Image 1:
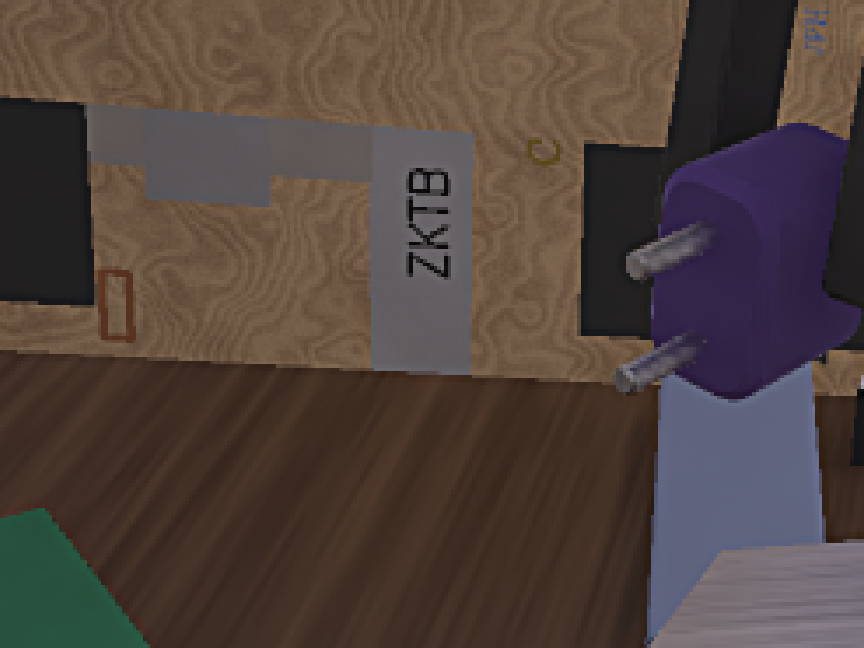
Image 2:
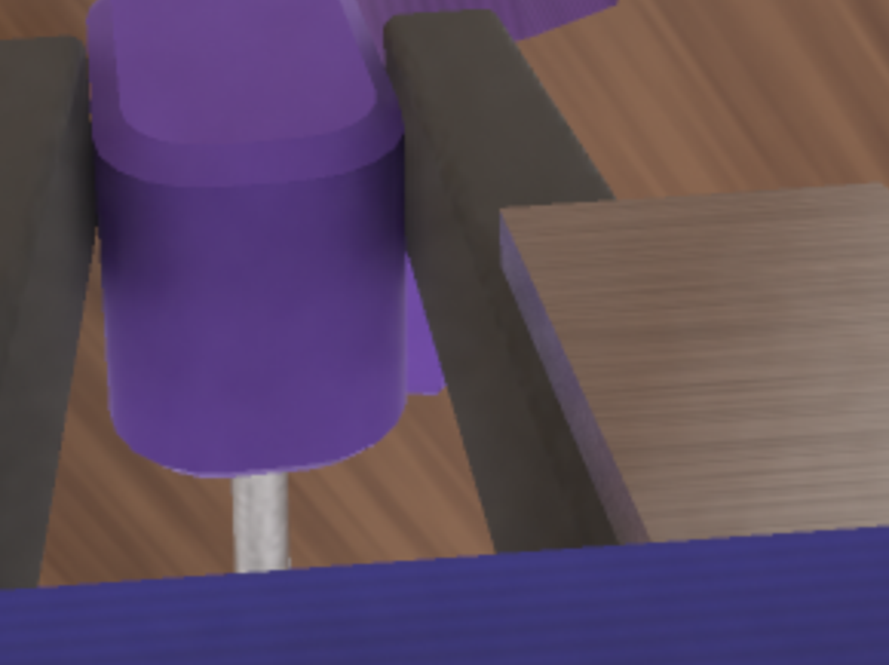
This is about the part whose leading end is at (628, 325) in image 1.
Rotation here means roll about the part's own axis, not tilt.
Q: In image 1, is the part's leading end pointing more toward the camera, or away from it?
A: toward
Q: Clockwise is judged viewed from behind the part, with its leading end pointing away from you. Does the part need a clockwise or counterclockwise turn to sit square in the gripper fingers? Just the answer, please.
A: clockwise
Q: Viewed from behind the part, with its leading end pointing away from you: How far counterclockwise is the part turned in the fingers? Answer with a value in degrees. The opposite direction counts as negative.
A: 4
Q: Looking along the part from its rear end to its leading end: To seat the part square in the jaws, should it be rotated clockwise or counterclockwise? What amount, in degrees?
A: 4° clockwise
